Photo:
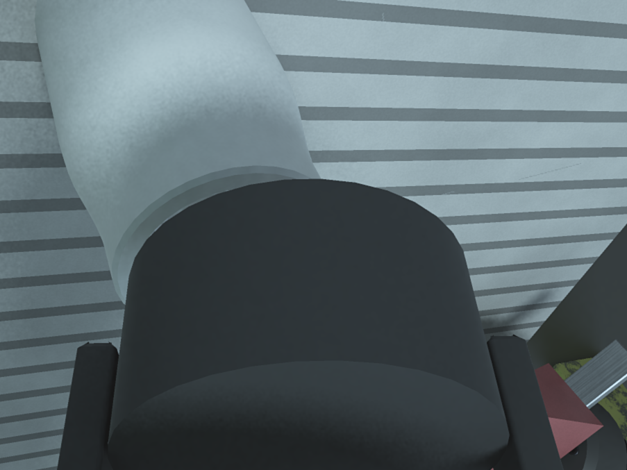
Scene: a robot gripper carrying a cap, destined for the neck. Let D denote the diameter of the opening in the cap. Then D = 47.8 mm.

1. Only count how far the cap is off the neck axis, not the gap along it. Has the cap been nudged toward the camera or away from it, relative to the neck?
Toward it
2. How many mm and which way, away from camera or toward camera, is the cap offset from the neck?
18 mm toward the camera.
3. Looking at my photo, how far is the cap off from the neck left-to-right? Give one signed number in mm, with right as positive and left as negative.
+8 mm
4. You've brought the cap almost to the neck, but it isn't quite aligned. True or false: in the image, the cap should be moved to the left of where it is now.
True
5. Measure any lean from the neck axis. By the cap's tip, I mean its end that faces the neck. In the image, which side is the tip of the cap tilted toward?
Right
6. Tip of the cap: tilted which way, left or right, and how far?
17° to the right
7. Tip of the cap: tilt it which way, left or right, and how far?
17° to the left
